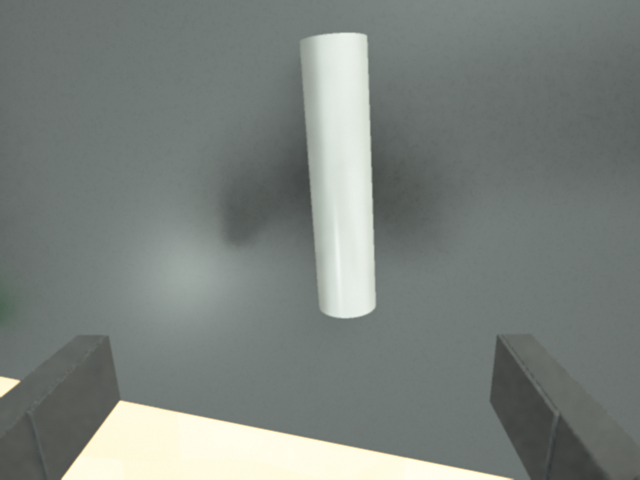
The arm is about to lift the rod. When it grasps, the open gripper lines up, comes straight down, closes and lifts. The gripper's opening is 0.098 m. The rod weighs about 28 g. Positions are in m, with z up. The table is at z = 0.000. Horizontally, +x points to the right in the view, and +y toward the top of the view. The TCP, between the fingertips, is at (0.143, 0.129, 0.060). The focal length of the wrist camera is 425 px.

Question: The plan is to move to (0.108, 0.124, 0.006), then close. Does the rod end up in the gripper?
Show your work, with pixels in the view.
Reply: Open fingertips: (98, 296) and (349, 294)
Their height above the table: 0.006 m
Way in: a finger hits the rod at (351, 316).
Answer: No
